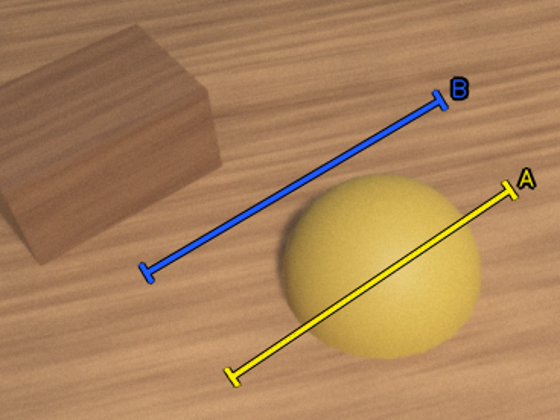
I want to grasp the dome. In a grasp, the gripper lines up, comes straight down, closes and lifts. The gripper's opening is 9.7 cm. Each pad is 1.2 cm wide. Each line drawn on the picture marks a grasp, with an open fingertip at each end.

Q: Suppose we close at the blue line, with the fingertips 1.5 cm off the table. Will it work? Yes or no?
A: No
